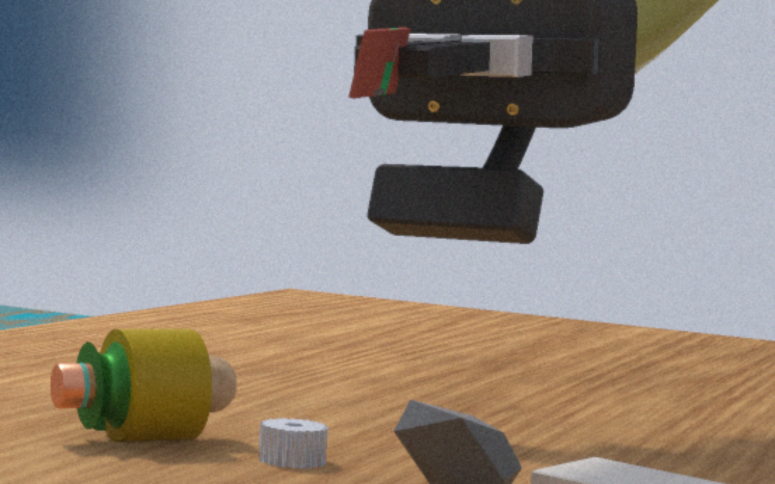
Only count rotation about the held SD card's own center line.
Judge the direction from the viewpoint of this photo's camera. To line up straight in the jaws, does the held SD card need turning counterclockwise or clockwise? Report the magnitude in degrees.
14° counterclockwise
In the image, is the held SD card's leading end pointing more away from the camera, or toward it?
Toward
